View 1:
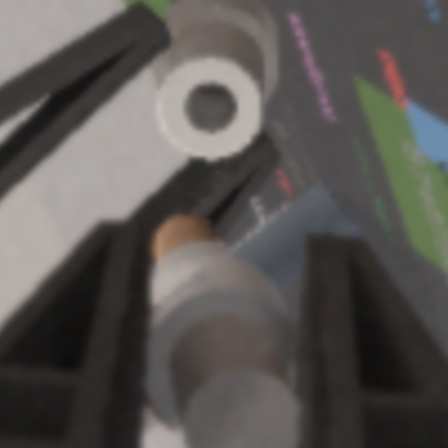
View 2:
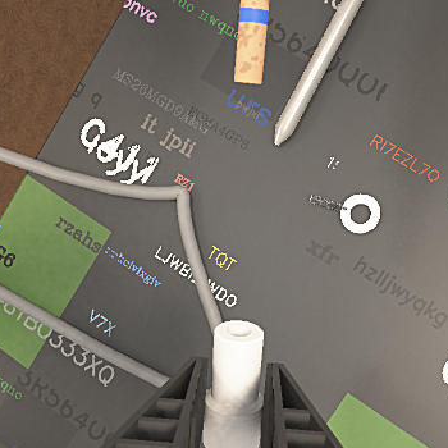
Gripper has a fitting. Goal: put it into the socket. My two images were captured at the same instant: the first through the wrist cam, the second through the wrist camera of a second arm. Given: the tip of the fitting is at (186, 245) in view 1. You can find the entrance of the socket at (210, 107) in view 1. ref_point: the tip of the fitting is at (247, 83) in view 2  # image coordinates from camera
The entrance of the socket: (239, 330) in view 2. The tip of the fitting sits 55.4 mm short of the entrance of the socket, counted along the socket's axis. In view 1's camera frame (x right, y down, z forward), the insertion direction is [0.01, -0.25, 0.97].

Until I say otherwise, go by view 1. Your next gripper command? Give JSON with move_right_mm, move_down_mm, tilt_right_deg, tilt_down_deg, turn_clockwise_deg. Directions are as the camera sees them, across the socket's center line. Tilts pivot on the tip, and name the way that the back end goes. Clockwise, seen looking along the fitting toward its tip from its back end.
{"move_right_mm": 0.4, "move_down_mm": 2.1, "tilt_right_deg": -6, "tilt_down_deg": 4, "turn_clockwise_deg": 0}
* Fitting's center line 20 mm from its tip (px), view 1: (205, 306)
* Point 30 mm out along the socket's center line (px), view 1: (201, 185)
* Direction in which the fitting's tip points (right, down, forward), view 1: [-0.10, -0.17, 0.98]
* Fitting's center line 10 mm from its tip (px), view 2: (252, 28)
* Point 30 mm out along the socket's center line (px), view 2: (247, 208)
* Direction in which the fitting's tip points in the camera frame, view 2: [-0.09, 0.94, 0.32]
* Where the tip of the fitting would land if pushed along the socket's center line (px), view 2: (231, 328)
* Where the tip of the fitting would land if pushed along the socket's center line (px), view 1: (206, 89)
